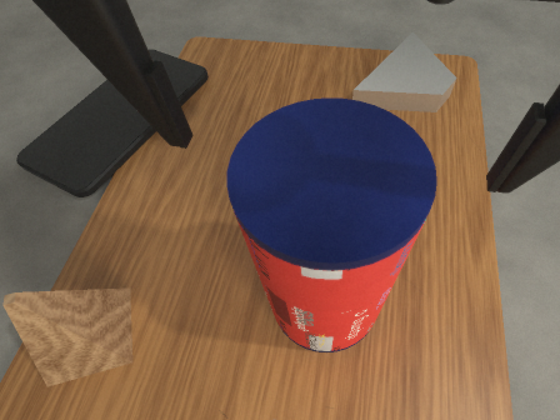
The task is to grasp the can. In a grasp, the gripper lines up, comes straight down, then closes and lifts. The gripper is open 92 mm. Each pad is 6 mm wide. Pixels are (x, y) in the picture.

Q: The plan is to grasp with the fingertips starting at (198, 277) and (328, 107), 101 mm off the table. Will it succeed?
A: No.
